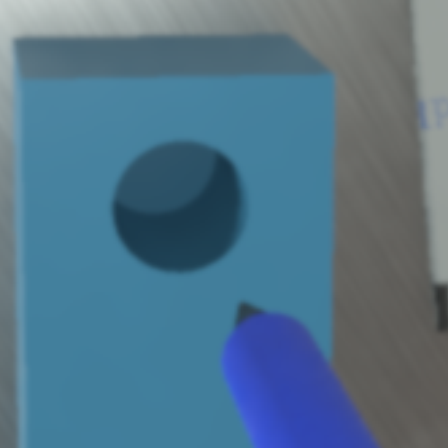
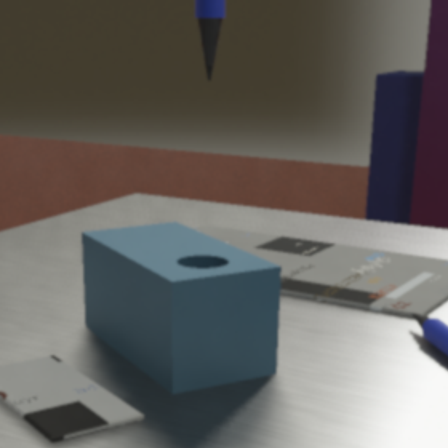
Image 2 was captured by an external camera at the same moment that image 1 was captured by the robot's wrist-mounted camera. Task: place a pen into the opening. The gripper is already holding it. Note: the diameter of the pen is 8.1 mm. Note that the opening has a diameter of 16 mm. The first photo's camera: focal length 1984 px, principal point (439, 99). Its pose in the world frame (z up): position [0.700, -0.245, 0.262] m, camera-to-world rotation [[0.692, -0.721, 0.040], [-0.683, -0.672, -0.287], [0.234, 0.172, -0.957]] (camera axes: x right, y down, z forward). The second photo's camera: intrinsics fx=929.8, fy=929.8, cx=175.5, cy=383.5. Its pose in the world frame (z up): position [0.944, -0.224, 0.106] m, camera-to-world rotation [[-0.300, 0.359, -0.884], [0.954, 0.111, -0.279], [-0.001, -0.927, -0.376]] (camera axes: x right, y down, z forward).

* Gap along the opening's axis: 52.5 mm
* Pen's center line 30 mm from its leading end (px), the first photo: (296, 411)
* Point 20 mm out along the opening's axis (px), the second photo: (203, 195)
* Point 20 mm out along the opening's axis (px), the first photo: (201, 248)
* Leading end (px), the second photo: (209, 80)
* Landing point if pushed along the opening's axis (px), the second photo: (207, 263)
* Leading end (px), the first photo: (242, 305)
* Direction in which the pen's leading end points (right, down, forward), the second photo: [0.00, 0.93, 0.37]

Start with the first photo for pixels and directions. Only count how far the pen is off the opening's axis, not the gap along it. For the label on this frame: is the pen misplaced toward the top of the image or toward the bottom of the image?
Top
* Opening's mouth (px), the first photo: (181, 207)
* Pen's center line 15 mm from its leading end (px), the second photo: (209, 22)
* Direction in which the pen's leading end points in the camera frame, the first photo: [-0.23, -0.17, 0.96]
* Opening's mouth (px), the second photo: (202, 261)
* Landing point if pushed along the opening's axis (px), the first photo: (180, 184)
